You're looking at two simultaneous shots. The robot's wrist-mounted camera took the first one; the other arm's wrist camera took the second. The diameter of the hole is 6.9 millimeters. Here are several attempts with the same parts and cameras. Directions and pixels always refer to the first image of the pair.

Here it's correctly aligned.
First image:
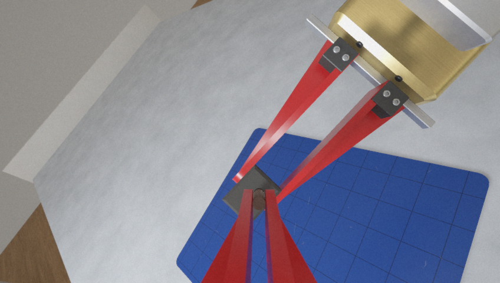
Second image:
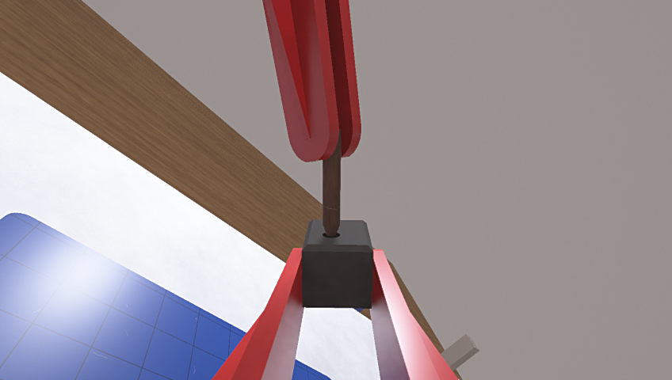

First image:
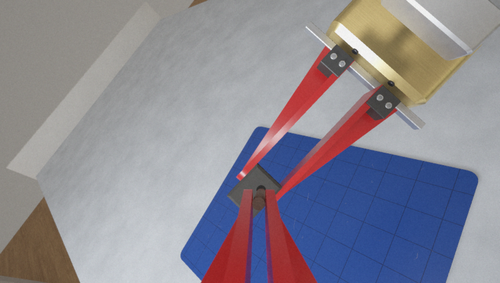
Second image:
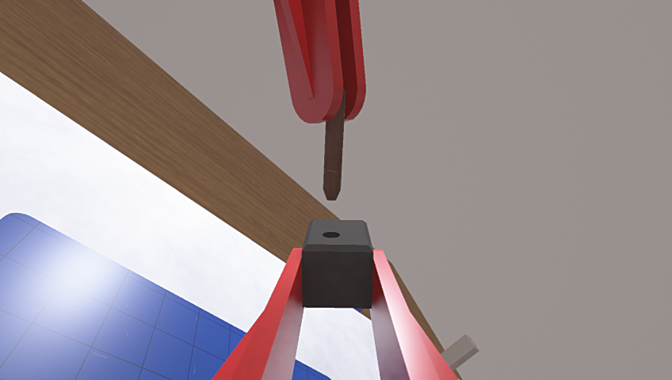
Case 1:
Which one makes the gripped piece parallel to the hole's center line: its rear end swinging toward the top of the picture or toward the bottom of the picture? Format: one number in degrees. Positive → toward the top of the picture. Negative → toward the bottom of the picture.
0
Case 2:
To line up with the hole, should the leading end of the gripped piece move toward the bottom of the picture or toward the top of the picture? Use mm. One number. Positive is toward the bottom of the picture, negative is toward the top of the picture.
0
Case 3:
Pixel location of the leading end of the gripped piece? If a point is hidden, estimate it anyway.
(261,192)
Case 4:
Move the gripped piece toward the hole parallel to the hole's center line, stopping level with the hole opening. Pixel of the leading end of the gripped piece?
(261,190)

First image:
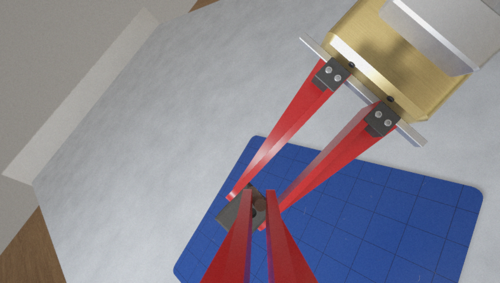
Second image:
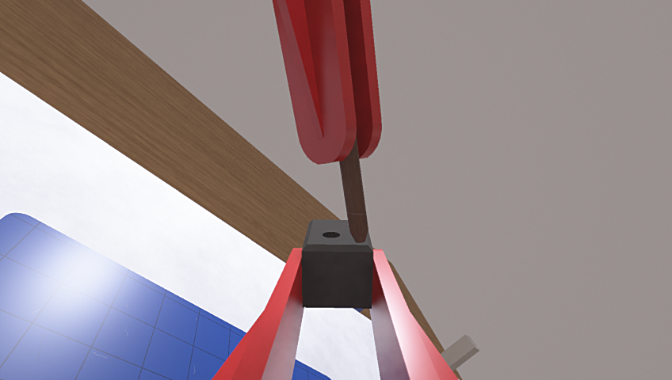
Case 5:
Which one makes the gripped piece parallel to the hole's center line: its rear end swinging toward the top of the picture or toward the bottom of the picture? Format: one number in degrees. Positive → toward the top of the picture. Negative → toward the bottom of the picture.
4
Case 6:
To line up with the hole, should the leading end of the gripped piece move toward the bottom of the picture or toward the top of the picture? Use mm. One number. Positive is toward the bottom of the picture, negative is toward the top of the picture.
15
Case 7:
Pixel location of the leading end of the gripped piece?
(251,190)
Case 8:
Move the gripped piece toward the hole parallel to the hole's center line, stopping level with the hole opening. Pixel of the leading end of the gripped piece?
(251,189)
